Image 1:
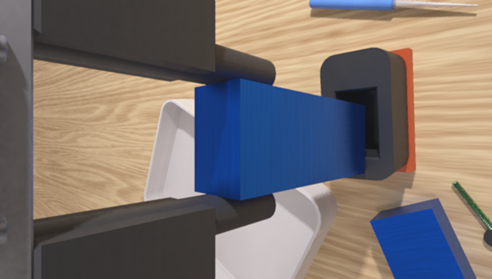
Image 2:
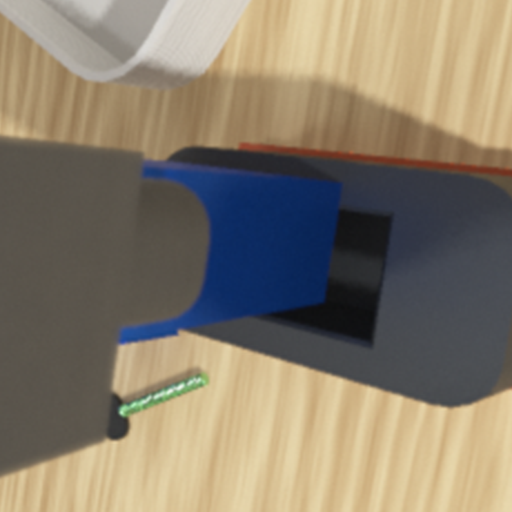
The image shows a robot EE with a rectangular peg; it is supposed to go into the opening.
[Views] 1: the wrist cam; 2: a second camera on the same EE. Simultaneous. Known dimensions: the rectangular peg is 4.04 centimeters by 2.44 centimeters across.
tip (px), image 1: (345, 139)
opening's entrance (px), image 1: (355, 124)
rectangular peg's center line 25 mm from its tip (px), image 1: (326, 139)
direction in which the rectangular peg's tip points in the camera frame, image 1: [0.68, 0.00, 0.74]
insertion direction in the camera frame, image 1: [0.65, -0.12, 0.75]
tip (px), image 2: (238, 226)
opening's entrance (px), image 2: (280, 260)
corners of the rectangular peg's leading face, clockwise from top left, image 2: (164, 160), (342, 182), (323, 302), (150, 264)
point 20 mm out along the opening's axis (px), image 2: (228, 264)
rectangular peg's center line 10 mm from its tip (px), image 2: (217, 227)
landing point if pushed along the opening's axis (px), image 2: (245, 226)
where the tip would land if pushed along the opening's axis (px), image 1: (347, 138)
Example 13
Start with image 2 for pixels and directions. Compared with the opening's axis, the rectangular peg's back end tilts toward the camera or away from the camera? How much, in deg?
6.8° toward
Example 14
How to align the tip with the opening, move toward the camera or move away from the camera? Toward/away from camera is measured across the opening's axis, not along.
toward
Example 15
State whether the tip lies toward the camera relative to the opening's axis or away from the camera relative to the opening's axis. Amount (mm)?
7.7 mm away
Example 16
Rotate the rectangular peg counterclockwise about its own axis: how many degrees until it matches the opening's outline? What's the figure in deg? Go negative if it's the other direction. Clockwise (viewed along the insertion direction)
0.0
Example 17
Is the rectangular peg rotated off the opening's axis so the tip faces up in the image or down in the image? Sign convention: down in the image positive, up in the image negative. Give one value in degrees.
0.1
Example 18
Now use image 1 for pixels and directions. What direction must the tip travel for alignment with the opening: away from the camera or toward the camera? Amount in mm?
7.6 mm toward
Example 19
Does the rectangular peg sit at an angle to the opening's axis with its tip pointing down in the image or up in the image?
down
